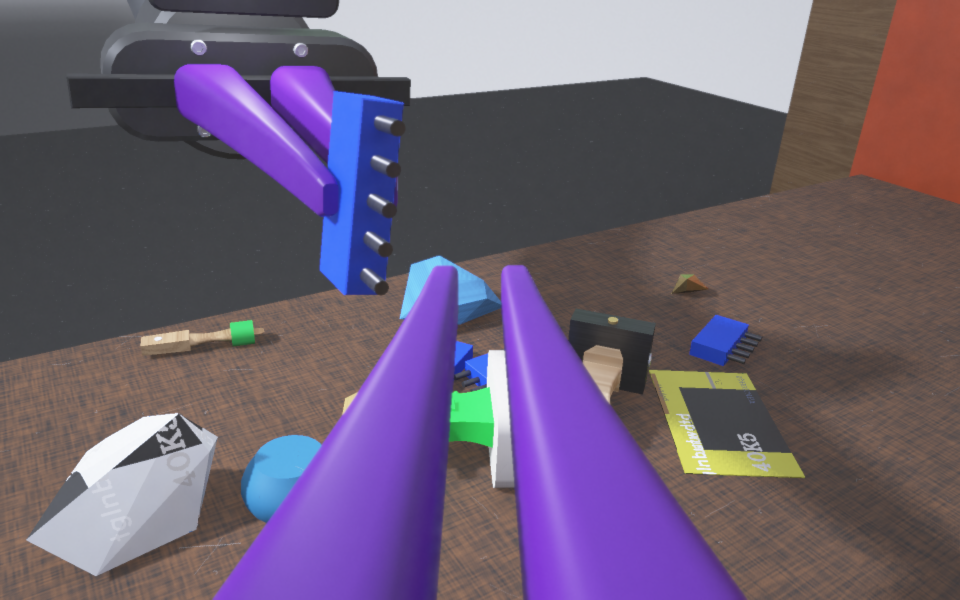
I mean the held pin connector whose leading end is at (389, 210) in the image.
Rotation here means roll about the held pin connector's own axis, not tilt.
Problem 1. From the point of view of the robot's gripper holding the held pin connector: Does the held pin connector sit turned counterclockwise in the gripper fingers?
yes
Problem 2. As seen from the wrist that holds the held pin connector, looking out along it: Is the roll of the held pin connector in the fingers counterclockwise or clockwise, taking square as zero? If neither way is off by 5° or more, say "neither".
counterclockwise
